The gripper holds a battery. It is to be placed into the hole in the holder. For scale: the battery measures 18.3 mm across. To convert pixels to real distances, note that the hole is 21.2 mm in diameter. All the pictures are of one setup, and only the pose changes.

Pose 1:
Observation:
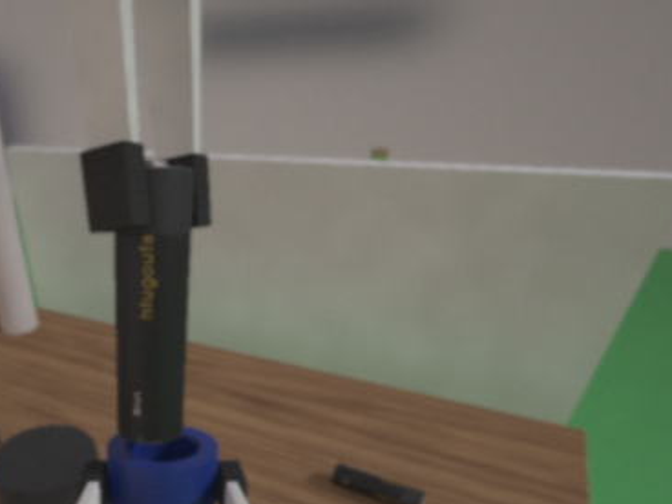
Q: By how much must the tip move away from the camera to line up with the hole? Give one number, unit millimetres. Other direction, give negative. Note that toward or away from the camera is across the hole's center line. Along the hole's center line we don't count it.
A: 5.1
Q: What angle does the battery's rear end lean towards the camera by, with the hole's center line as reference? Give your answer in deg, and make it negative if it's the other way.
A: 2.3
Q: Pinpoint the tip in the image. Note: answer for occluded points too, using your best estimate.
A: [150, 431]

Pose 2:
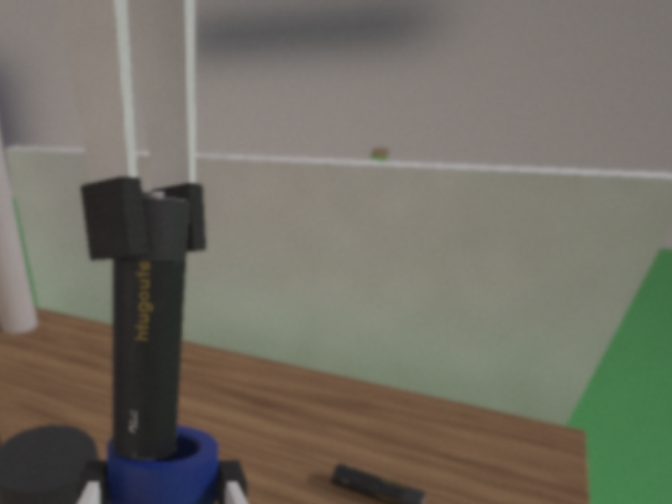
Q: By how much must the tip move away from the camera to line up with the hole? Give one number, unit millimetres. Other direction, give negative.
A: 2.5
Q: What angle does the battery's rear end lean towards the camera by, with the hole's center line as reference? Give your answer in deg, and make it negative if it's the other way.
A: 1.2
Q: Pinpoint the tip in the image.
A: [144, 446]

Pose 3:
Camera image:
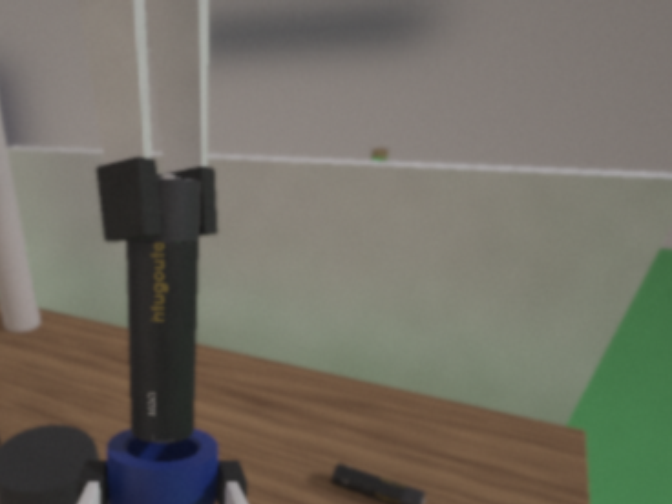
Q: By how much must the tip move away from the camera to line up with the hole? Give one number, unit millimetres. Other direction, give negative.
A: 0.0
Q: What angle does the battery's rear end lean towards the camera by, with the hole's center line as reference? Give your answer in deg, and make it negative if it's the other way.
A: 0.0
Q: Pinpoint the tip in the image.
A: [162, 431]

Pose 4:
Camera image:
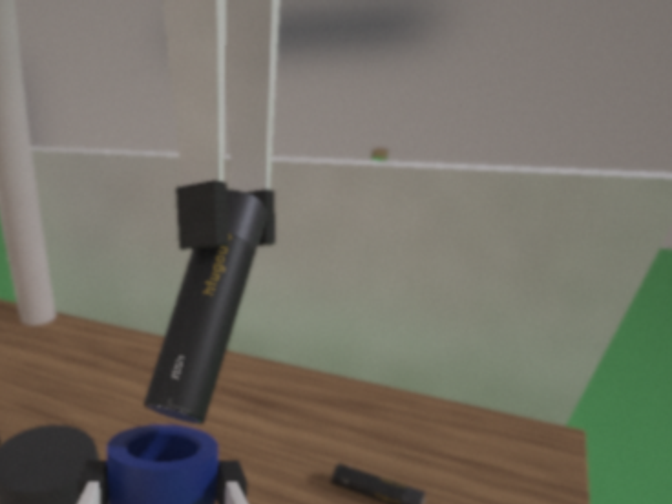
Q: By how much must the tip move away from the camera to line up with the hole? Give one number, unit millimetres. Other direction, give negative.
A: 0.6
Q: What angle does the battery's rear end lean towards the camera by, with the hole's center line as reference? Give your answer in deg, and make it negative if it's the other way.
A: -29.5
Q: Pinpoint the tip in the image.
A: [173, 414]

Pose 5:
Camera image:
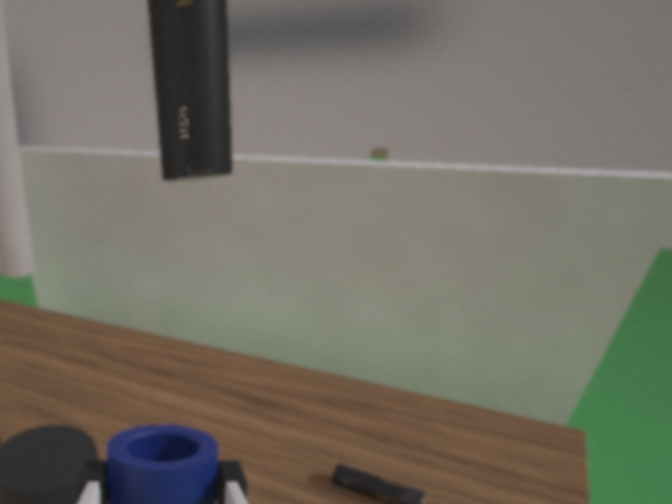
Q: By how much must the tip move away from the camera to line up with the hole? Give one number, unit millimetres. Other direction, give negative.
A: -11.8
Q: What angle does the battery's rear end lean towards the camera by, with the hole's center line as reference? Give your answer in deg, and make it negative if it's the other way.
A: 1.1
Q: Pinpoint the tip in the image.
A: [197, 178]

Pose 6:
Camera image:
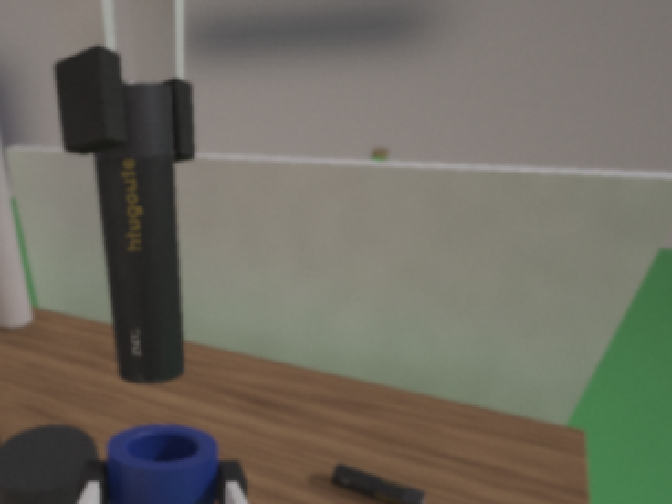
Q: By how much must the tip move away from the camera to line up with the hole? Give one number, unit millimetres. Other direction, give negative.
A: 0.9
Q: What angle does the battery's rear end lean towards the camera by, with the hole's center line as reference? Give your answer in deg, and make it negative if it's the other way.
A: 4.0
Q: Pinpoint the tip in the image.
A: [151, 373]

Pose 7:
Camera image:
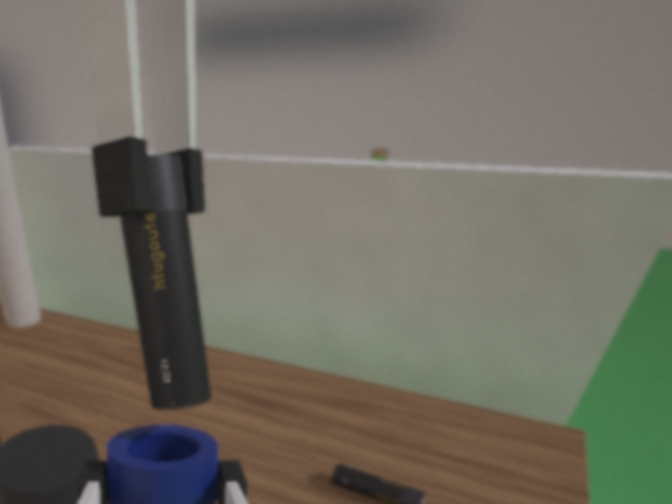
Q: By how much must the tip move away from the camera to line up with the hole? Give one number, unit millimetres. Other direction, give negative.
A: -7.6
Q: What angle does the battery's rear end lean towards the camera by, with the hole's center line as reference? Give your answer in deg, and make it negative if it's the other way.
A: -6.2
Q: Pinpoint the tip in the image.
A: [181, 402]

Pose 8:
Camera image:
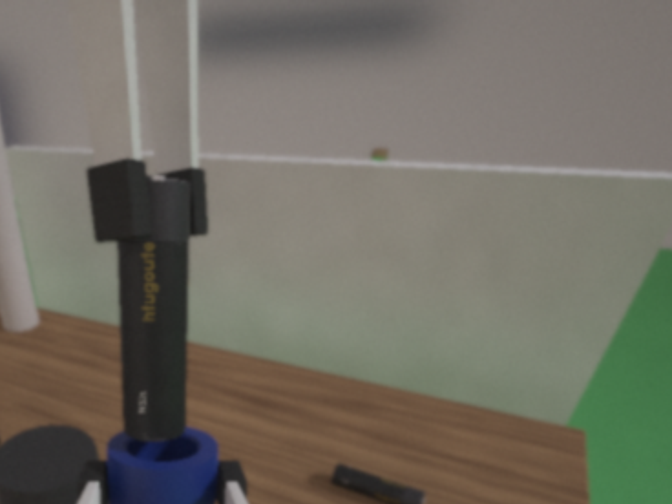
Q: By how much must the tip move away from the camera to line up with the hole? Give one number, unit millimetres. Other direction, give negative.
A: -1.4
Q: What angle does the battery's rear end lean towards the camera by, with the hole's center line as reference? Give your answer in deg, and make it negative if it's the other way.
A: 0.0
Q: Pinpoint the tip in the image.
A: [154, 430]
